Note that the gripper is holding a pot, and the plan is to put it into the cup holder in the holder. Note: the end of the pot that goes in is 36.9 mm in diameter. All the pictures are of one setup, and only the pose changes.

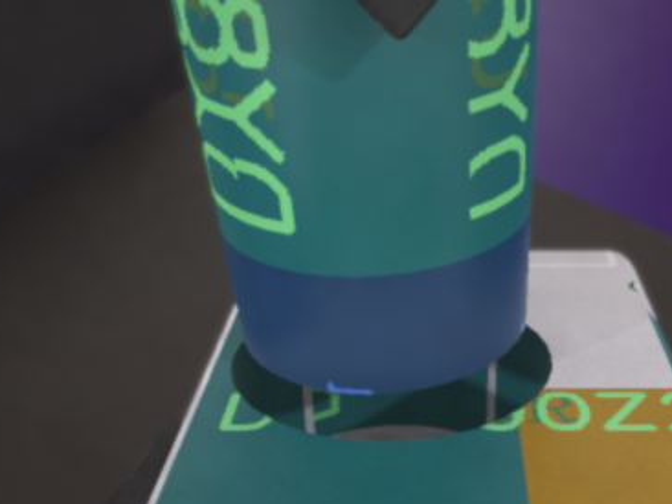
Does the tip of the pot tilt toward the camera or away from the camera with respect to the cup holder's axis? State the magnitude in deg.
Away, 4°
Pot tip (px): (385, 315)
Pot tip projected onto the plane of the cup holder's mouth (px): (386, 344)

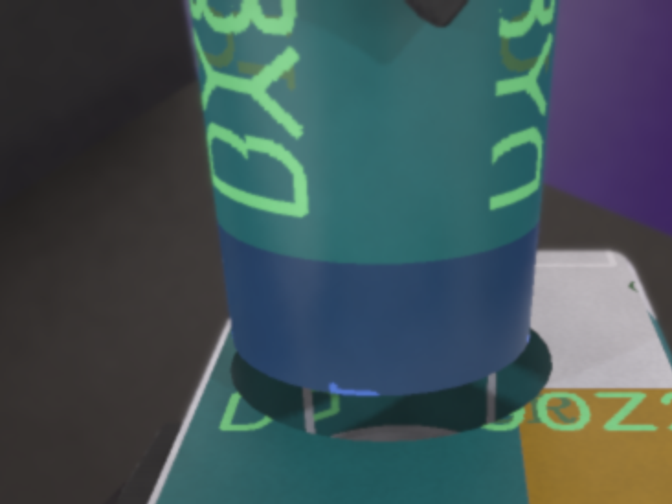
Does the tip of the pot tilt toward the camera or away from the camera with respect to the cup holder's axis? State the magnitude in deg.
Toward, 1°
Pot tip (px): (382, 326)
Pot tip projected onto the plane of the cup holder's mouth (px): (383, 364)

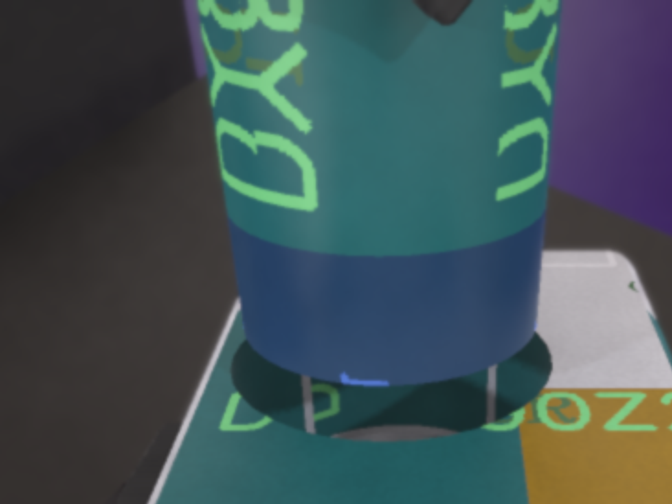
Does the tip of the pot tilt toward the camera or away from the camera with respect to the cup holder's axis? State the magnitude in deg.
0°
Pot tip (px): (391, 315)
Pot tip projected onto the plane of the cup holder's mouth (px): (392, 357)

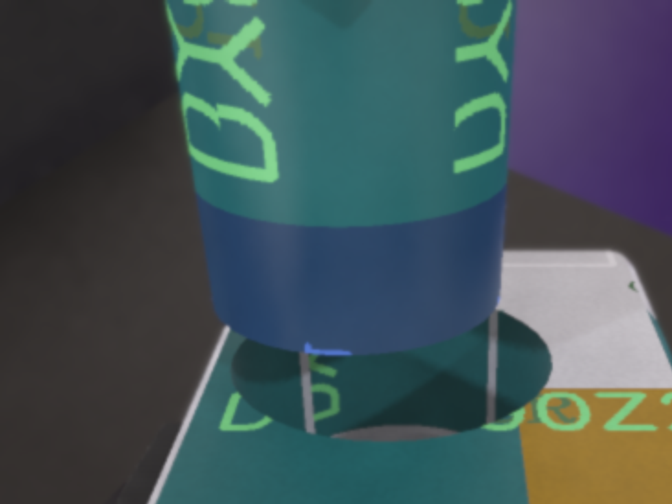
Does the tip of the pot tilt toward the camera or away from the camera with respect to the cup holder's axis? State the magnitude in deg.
0°
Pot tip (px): (358, 290)
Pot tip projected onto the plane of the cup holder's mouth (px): (360, 342)

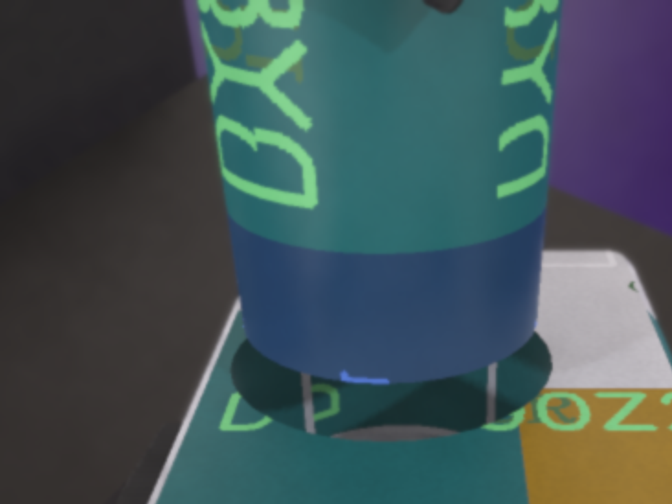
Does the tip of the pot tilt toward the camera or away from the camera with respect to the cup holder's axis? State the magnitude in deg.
0°
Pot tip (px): (391, 313)
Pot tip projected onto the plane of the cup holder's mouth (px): (392, 357)

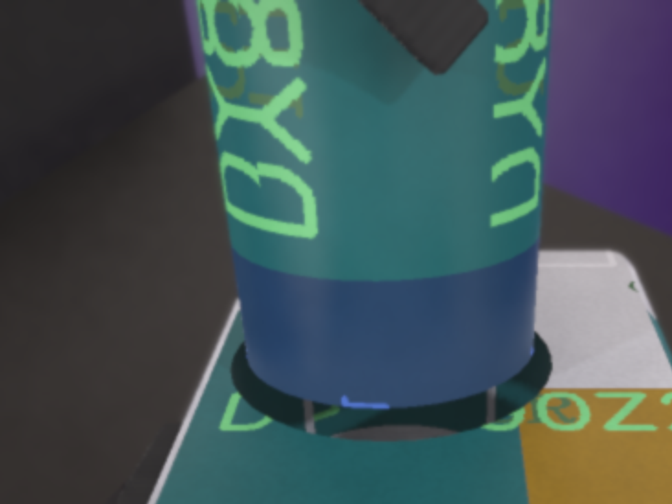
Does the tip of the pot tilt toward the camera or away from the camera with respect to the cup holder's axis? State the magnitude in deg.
Toward, 3°
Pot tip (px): (391, 343)
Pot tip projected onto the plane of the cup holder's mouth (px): (391, 353)

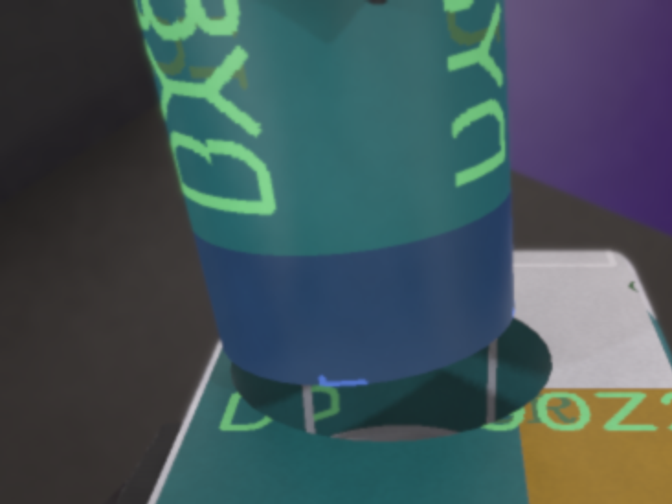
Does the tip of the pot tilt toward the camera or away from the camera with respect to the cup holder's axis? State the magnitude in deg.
Toward, 1°
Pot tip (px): (368, 316)
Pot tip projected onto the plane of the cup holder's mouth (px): (370, 360)
